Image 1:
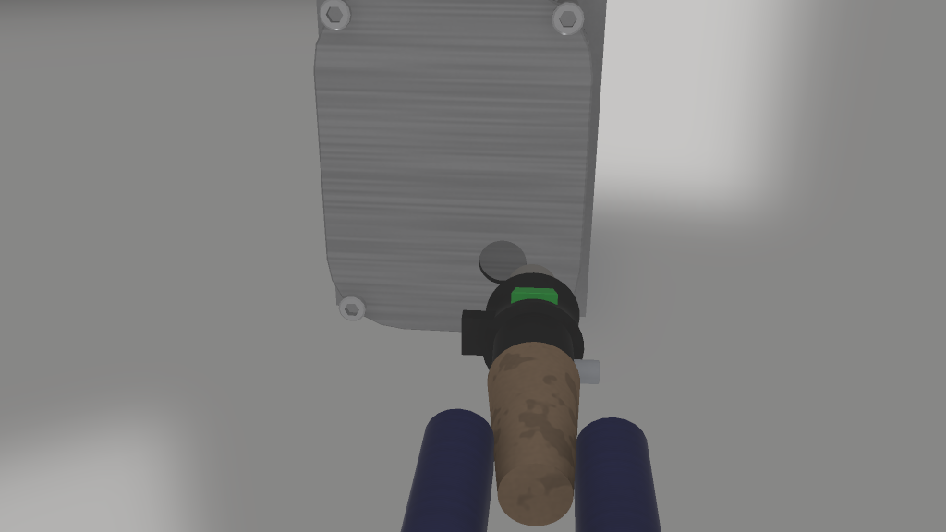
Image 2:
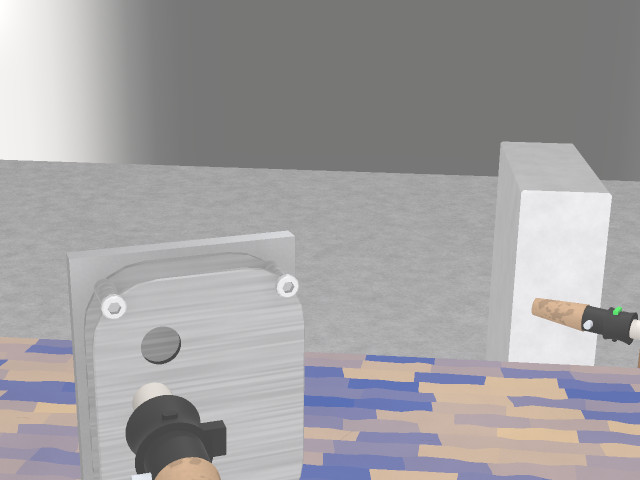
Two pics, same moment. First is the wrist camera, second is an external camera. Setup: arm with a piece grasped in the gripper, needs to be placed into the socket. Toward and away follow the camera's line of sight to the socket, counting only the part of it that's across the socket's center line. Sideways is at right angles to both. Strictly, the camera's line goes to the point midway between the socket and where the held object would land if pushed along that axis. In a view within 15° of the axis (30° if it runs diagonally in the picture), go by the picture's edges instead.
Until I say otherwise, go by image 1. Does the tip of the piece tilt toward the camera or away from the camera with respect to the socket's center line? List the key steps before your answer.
Tip at (531, 286)
50 mm back along its center line: (534, 429)
If it were straight, that would be at (521, 441)
The difference has a component of 13.2 px toward the camera
At about 5.99 px/mm, that's 13.2 / 5.99 = 2.2 mm
Its back end leans asin(2.2 / 50) = 3° that way, so its tip points away from the camera
Final answer: away
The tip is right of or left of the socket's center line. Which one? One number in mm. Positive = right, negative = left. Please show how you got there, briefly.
Tip at (531, 286), socket at (502, 262)
Gap along the axis ≈ 20.4 mm
Pushed straight in, it lands at (534, 245)
Its miss has a component of 30.0 px right
Scale that way ≈ 4.67 px/mm
Offset = 30.0 / 4.67 = 6.4 mm
Final answer: 6.4
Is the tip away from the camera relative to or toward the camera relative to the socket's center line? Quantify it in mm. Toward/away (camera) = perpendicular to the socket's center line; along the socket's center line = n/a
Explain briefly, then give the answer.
Image 1: tip at (531, 286), socket at (502, 262)
Image 2: tip at (152, 400), socket at (161, 345)
Let g be the gap along the axis, d the offset away from image 1's camera, and s the offset to the right in image 1
s ≈ 6.4 mm
In image 1 it looks 3.7 mm out along the axis: 0.41 g + 0.91 d - 0.04 s = 3.7
In image 2 it looks 10.0 mm out along the axis: 0.44 g - 0.78 d - 0.44 s = 10.0
Solving: g = 20.5 mm, d = -4.9 mm
Final answer: toward, 4.9 mm
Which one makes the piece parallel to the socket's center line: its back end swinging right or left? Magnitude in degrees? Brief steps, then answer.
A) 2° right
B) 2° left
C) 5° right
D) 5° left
Tip at (531, 286)
50 mm back along its center line: (534, 429)
If it were straight, that would be at (521, 441)
The difference has a component of 11.0 px right
At about 7.24 px/mm, that's 11.0 / 7.24 = 1.5 mm
Its back end leans asin(1.5 / 50) = 2° that way, so its tip points left
Final answer: B
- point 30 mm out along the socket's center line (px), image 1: (492, 328)
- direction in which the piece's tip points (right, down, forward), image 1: [0.06, -0.37, 0.93]
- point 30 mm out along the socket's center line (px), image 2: (190, 396)
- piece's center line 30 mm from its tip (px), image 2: (178, 468)
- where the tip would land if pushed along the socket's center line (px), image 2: (135, 365)
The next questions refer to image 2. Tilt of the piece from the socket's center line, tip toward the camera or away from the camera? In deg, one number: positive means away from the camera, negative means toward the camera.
-1
